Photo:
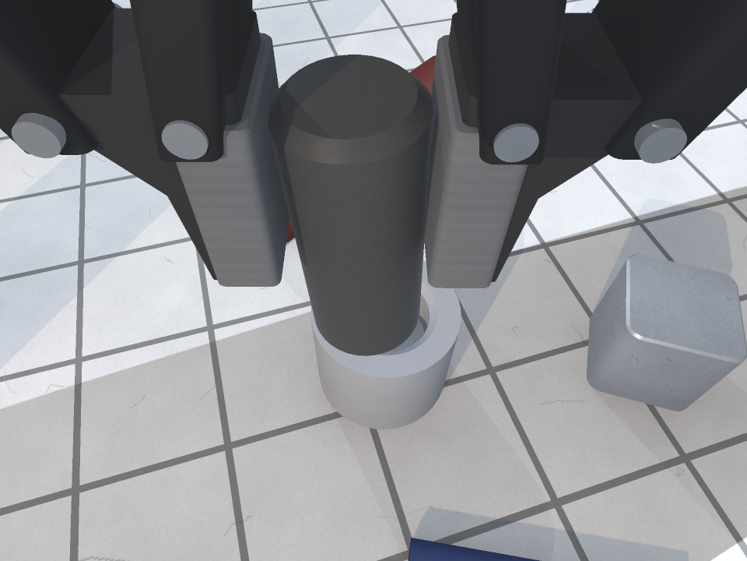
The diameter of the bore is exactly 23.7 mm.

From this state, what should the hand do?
Swing the grasped round peg's top 3° to the right, pivoting on its bottom. Shift the grasped round peg 4.3 mm to the right and 19.3 mm away from the viewer. Then slide it straight in.
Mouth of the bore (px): (385, 309)
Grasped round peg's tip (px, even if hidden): (367, 313)
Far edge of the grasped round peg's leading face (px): (369, 279)
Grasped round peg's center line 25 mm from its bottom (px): (360, 233)
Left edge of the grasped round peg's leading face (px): (325, 312)
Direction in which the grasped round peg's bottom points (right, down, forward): [0.04, 0.59, 0.81]
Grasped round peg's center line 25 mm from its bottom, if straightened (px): (368, 231)
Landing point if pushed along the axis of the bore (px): (366, 374)
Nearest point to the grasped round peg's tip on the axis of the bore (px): (390, 242)
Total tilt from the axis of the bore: 3°
